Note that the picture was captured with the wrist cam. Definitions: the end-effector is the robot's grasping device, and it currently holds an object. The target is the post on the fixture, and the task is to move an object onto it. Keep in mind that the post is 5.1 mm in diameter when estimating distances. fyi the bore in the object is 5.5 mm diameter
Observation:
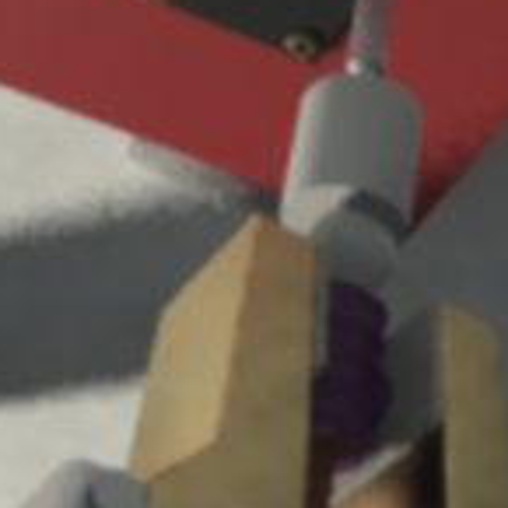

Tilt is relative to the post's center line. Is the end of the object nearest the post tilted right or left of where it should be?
right
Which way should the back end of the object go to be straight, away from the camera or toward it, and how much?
Toward the camera, 6 degrees.
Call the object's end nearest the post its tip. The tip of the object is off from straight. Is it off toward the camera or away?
toward
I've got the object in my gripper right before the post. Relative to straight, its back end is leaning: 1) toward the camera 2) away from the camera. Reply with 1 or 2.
2
